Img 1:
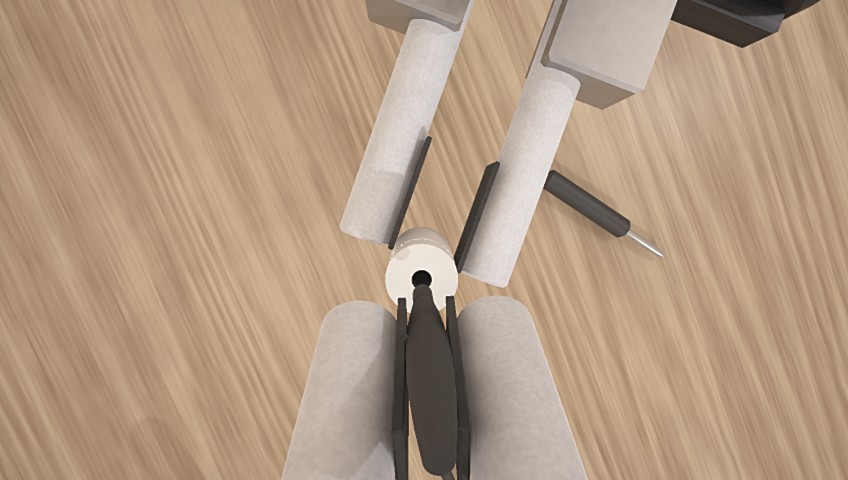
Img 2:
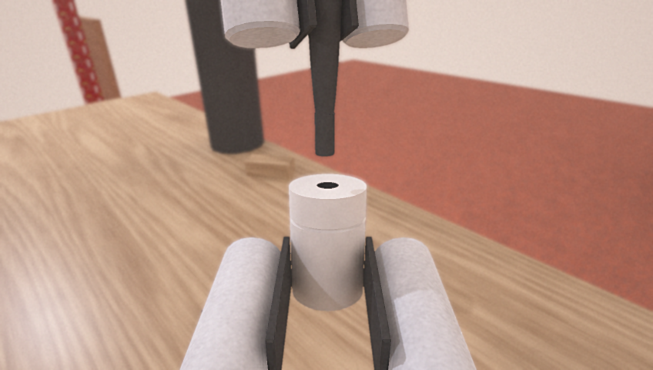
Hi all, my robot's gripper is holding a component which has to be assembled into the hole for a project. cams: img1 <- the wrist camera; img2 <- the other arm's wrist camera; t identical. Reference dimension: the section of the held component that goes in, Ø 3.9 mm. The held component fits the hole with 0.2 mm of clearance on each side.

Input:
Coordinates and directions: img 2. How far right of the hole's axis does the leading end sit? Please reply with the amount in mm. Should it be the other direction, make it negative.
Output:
-1

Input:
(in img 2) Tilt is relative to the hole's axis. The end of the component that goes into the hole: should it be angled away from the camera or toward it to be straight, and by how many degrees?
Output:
Toward the camera, 2°

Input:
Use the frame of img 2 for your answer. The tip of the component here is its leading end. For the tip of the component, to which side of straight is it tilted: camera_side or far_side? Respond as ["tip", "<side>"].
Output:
["tip", "far_side"]

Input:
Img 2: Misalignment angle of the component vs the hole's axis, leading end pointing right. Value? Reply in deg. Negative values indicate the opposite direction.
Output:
0

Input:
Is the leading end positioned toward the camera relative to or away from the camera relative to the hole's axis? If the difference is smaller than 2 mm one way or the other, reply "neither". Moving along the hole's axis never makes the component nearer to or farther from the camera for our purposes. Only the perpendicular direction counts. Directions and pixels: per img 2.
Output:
neither

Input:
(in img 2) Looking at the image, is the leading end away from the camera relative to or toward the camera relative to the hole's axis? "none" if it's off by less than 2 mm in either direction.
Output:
none
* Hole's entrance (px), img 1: (421, 279)
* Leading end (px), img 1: (422, 293)
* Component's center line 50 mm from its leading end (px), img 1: (434, 412)
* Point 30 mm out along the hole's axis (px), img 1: (422, 330)
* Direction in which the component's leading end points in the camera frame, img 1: [-0.03, -0.15, 0.99]
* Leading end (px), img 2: (324, 154)
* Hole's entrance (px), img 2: (327, 185)
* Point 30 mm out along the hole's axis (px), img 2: (327, 16)
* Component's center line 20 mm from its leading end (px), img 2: (324, 42)
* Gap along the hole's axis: 6 mm
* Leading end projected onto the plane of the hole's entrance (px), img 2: (324, 183)
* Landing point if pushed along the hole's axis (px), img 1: (422, 285)
